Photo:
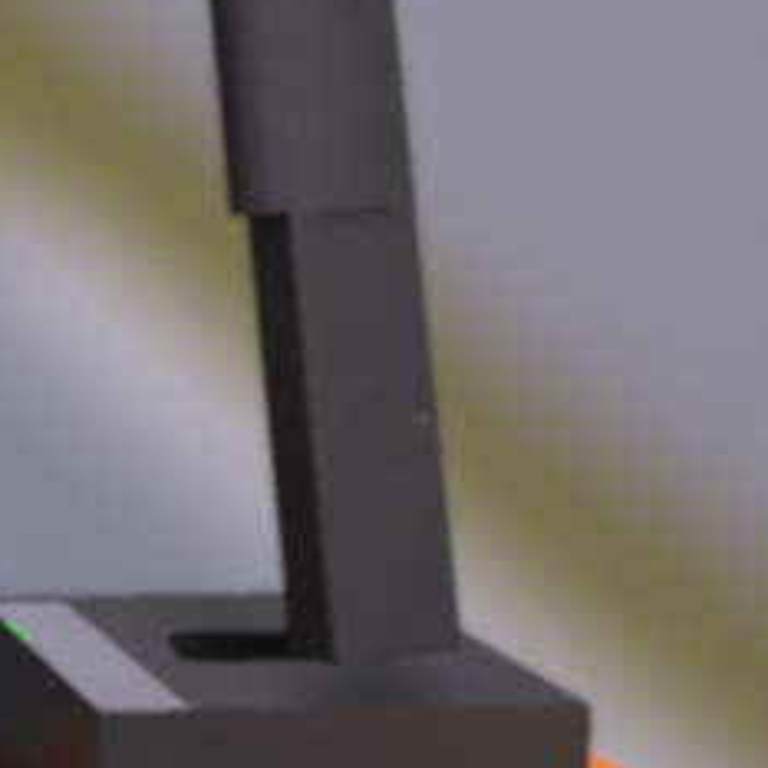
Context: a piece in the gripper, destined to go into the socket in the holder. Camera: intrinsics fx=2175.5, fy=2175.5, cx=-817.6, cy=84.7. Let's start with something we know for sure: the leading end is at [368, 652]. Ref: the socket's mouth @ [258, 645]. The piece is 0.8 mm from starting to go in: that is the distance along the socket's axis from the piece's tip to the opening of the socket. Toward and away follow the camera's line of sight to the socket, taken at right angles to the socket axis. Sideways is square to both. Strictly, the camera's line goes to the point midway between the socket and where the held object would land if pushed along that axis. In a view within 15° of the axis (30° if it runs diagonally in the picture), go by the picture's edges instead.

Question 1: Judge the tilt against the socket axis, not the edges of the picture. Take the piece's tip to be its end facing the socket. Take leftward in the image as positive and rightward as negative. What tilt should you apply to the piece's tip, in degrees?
5.6°
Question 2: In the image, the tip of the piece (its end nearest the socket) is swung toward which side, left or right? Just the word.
right
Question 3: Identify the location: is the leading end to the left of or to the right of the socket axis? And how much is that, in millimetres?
right, 3.7 mm
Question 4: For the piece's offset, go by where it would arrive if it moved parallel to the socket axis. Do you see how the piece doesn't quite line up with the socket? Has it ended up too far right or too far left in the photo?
It's ended up too far right.
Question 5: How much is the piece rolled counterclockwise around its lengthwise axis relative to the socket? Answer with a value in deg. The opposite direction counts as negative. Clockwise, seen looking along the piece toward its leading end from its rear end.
24.4
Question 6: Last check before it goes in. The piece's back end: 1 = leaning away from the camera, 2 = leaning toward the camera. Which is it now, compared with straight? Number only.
1
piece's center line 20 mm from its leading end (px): [314, 121]
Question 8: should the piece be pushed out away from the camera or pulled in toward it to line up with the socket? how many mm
pushed out away from the camera, 2.0 mm
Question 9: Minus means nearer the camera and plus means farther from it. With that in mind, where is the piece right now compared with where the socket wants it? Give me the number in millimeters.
-2.0 mm
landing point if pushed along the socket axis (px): [368, 674]
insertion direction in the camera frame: [0.03, 1.00, 0.07]
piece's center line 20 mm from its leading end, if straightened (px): [373, 120]
